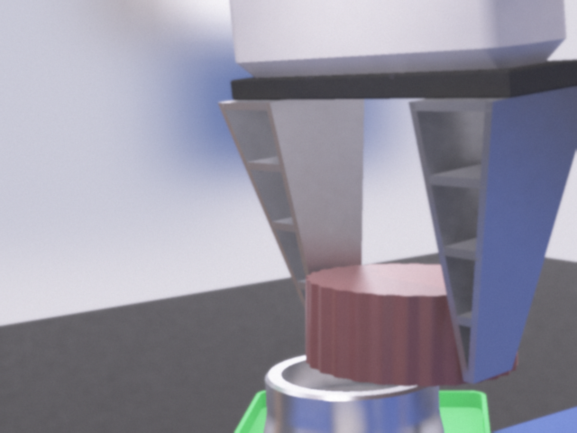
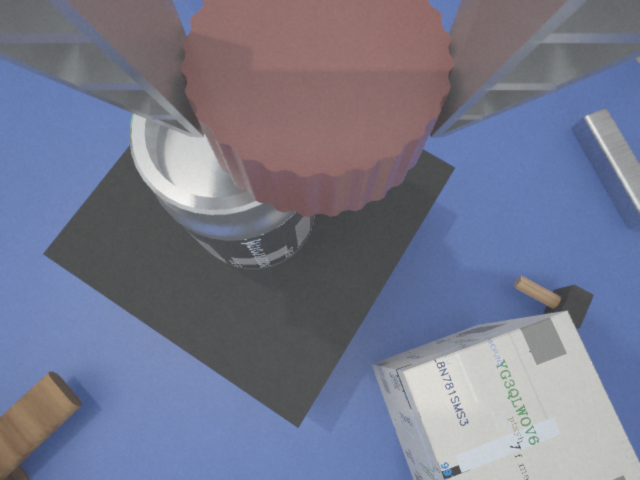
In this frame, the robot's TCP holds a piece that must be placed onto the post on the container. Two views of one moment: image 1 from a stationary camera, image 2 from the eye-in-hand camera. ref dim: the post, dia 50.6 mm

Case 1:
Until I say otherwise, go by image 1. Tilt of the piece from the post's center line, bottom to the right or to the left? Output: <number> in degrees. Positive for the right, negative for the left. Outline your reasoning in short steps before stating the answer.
Bottom at (410, 360)
20 mm back along its center line: (411, 287)
If it were straight, that would be at (408, 288)
The difference has a component of 2.6 px to the right
At about 3.73 px/mm, that's 2.6 / 3.73 = 0.7 mm
Its top leans asin(0.7 / 20) = 2° that way, so its bottom points to the left
Answer: -2
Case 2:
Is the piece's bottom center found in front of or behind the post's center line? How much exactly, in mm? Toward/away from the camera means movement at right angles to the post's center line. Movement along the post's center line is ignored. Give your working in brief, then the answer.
Image 1: bottom at (410, 360), post at (351, 371)
Image 2: bottom at (317, 113), post at (219, 126)
Let g be the gap along the axis, d the offset away from image 1's camera, and s the offset to the right in image 1
s ≈ 16.6 mm
In image 1 it looks 2.6 mm out along the axis: 0.96 g + 0.27 d - 0.01 s = 2.6
In image 2 it looks -5.5 mm out along the axis: 0.5 g + 0.77 d + 0.39 s = -5.5
Solving: g = 8.9 mm, d = -21.3 mm
Answer: in front, 21.3 mm
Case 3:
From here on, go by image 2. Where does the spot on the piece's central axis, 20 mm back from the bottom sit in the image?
(317, 60)
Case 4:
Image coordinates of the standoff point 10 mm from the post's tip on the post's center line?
(211, 107)
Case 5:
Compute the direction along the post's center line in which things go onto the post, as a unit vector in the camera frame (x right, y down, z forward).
[-0.01, 0.23, 0.97]
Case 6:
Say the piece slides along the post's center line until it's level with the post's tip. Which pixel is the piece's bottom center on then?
(316, 129)
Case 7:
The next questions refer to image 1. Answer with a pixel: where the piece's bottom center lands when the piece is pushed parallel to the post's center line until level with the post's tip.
(411, 392)
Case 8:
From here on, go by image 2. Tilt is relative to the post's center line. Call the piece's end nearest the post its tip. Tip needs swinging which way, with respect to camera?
Away from the camera.
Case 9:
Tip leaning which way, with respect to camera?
Toward the camera.
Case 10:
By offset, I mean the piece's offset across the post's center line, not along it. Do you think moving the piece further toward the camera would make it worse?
Yes
